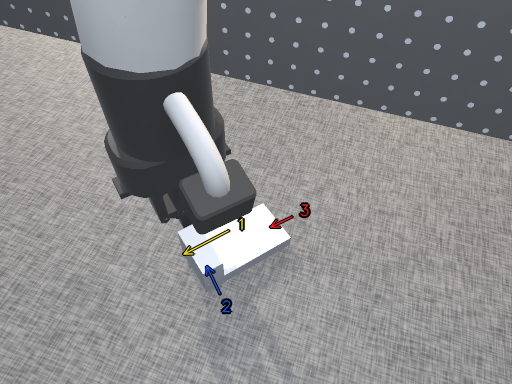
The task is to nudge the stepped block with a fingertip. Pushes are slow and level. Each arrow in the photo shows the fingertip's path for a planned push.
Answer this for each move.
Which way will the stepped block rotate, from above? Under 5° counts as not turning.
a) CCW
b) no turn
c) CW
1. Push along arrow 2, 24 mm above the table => c
